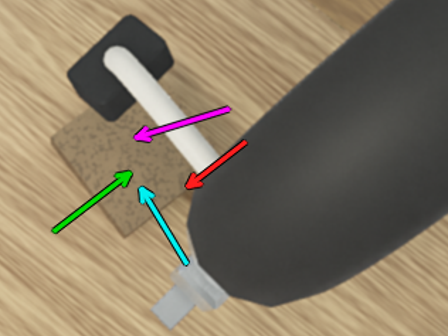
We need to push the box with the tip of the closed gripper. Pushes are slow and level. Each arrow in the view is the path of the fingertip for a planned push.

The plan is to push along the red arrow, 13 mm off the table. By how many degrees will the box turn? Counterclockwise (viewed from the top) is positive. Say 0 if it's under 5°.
-25
